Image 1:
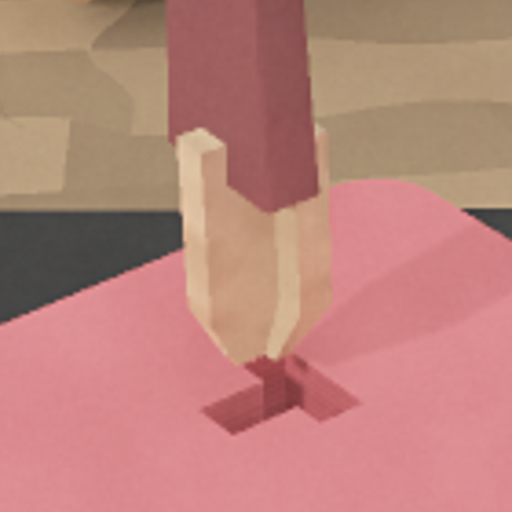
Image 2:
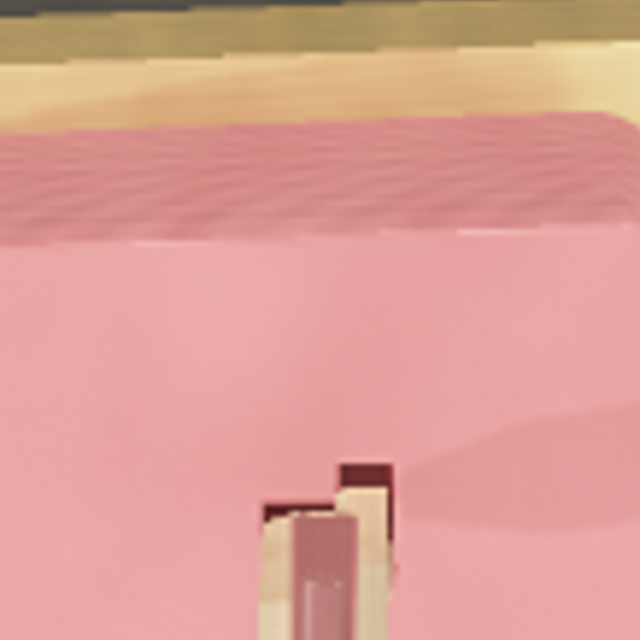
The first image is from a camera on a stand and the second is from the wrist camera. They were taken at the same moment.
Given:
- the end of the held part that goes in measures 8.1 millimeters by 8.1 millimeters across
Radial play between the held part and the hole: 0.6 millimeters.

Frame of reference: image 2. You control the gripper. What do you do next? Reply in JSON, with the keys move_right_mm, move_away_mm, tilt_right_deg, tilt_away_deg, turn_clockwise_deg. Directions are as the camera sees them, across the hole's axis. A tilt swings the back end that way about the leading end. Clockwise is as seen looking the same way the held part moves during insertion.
{"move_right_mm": 0.1, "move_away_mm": 1.8, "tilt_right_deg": 0, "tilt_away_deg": 0, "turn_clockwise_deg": -3}
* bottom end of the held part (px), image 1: (252, 353)
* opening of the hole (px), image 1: (270, 398)
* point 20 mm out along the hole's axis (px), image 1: (257, 146)
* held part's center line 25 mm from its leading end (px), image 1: (235, 28)
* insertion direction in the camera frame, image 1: [0.07, 0.79, 0.61]
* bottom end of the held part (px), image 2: (324, 519)
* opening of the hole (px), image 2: (326, 528)
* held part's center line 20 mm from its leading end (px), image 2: (323, 637)
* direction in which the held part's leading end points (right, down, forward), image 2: [0.01, -0.46, 0.89]
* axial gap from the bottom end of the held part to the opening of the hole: 2.9 mm
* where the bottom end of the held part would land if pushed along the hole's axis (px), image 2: (325, 504)
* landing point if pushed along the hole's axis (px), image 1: (254, 387)

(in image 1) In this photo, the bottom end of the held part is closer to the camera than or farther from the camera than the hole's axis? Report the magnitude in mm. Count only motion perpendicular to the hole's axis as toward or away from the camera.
farther, 1.4 mm

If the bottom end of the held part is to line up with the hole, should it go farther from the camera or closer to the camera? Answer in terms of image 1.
closer
